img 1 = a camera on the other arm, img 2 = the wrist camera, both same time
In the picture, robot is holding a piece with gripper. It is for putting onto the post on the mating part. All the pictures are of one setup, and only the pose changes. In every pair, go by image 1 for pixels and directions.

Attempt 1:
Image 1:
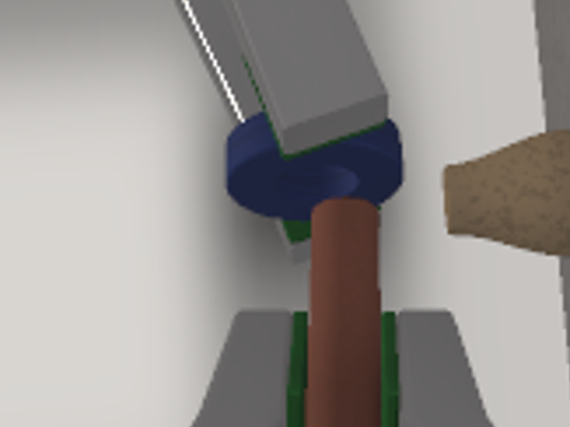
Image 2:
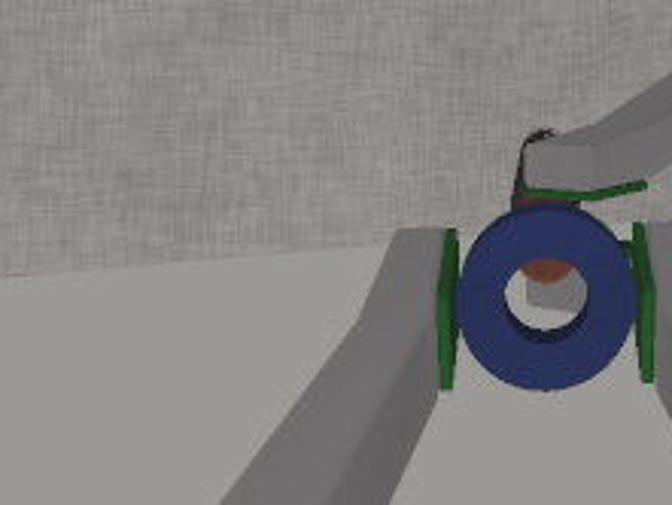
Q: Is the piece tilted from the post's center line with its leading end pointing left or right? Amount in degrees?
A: 4 degrees right

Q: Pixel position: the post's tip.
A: x=346, y=209

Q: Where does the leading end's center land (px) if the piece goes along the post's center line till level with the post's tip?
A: x=314, y=209

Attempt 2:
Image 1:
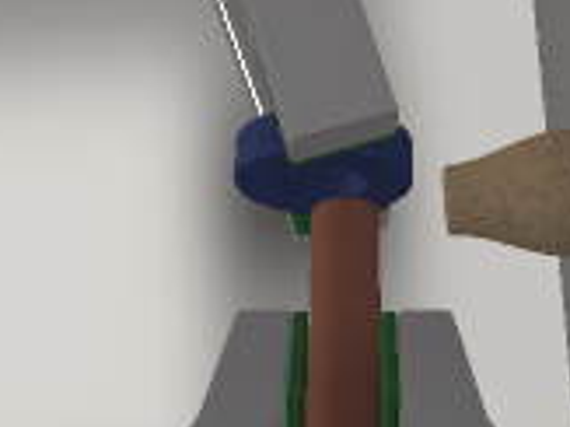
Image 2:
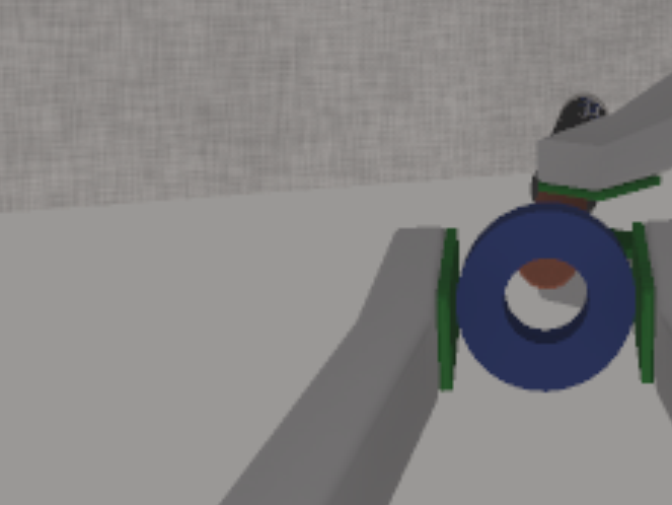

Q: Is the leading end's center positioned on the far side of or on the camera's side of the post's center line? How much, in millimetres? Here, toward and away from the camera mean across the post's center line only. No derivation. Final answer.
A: 0.1 mm to the camera's side

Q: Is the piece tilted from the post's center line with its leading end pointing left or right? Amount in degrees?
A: 0 degrees

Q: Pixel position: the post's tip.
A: x=346, y=209

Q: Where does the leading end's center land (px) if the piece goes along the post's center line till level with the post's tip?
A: x=323, y=209
